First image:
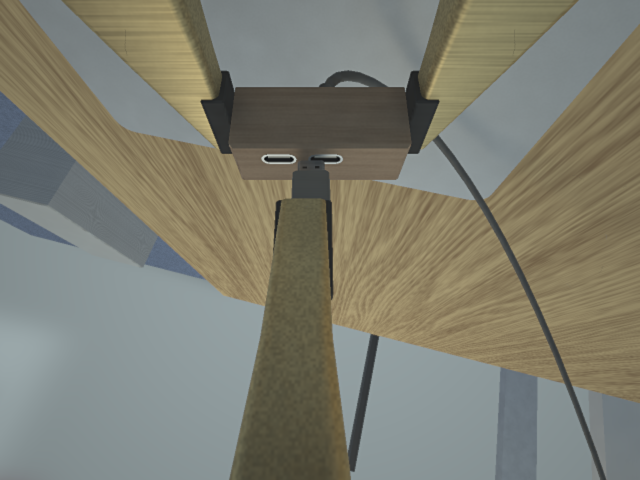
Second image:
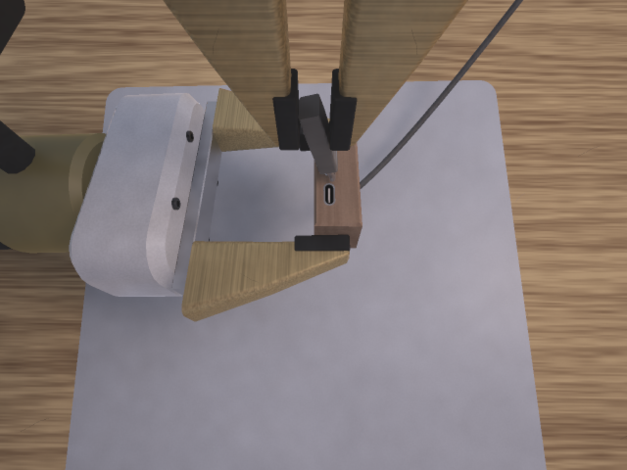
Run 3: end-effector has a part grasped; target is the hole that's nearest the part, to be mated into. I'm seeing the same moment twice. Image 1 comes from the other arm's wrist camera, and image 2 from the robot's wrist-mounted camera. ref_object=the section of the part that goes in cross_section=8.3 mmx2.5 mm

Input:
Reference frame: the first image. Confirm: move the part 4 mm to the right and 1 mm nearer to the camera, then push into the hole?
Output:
No. Swing the part's rear end 15° further from the camera, pivoting on its tip. Then make that move, and guide it straight in.
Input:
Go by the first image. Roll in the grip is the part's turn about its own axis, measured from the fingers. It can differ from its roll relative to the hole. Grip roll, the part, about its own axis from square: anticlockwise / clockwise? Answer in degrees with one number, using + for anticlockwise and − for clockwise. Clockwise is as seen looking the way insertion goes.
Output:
0
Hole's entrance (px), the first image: [325, 159]
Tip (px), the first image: [311, 163]
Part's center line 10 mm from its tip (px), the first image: [311, 186]
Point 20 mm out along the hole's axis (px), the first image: [325, 219]
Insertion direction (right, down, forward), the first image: [0.00, -0.93, 0.38]
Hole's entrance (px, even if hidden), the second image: [328, 165]
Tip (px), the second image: [332, 173]
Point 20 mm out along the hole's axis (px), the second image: [331, 131]
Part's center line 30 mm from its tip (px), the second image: [314, 120]
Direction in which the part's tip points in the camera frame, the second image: [0.25, 0.43, 0.87]
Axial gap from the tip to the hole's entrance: 0 mm
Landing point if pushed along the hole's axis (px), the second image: [332, 174]
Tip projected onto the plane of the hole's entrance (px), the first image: [311, 162]
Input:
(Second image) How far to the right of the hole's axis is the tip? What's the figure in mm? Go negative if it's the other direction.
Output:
2
